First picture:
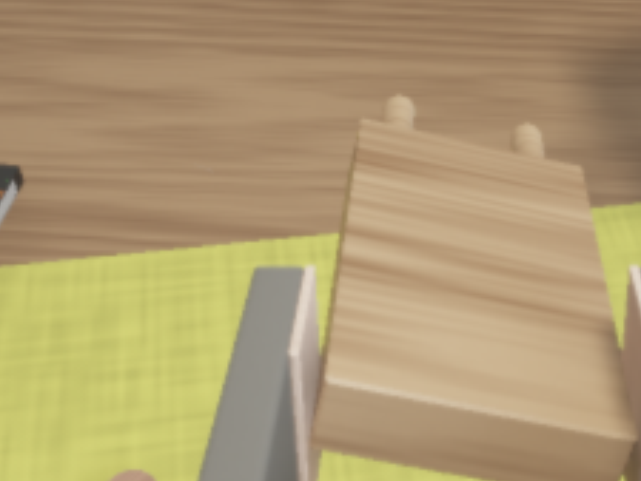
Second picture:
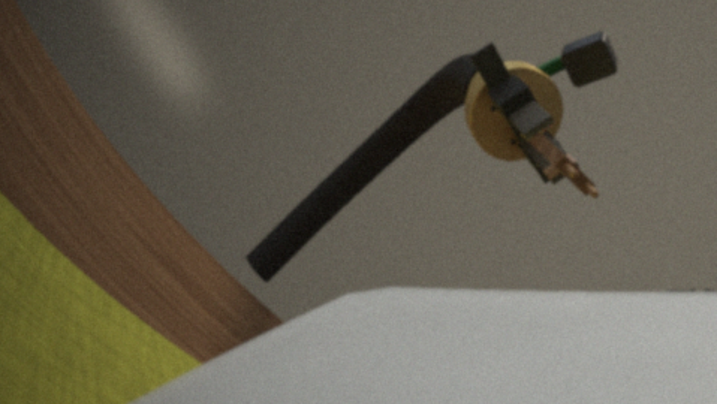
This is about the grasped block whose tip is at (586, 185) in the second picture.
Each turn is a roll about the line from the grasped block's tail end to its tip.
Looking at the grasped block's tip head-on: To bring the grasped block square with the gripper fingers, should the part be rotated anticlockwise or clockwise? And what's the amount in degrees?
Clockwise, 14°
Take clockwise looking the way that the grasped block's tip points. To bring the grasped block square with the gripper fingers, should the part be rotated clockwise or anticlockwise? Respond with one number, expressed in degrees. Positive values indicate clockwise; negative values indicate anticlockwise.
-14
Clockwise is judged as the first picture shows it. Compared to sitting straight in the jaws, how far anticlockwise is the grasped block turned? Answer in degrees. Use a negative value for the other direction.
-14
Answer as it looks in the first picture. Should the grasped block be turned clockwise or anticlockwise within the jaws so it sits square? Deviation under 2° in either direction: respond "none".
Anticlockwise
